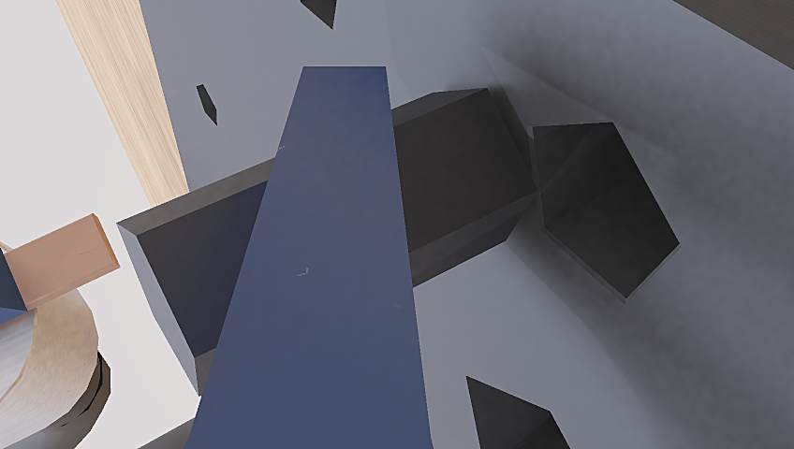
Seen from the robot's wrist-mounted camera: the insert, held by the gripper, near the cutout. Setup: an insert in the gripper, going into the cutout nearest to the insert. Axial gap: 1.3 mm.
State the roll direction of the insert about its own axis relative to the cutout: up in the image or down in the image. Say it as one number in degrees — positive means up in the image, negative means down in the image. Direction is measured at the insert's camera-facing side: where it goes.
-1

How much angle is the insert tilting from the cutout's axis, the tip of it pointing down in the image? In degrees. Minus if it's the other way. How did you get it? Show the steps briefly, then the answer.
Tip at (480, 159)
20 mm back along its center line: (263, 258)
If it were straight, that would be at (268, 265)
The difference has a component of 8.3 px up in the image
At about 13.49 px/mm, that's 8.3 / 13.49 = 0.6 mm
Its tail end leans asin(0.6 / 20) = 2° that way, so its tip points down in the image
Answer: 2

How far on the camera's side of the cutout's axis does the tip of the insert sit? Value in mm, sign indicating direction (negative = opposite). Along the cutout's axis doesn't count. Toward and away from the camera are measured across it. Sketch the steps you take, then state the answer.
Tip at (480, 159), cutout at (593, 206)
Gap along the axis ≈ 1.3 mm
Pushed straight in, it lands at (492, 153)
Its miss has a component of 63.6 px away from the camera
Scale that way ≈ 6.96 px/mm
Offset = 63.6 / 6.96 = 9.1 mm
Answer: -9.1

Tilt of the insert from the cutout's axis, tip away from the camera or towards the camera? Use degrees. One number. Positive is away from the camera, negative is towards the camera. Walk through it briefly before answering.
Tip at (480, 159)
20 mm back along its center line: (263, 258)
If it were straight, that would be at (268, 265)
The difference has a component of 1.1 px away from the camera
At about 3.38 px/mm, that's 1.1 / 3.38 = 0.3 mm
Its tail end leans asin(0.3 / 20) = 1° that way, so its tip points towards the camera
Answer: -1

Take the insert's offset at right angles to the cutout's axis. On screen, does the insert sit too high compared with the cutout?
Yes

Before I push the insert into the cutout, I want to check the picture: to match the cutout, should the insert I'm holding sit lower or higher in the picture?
lower
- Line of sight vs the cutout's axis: 55°
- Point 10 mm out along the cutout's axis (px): (486, 266)
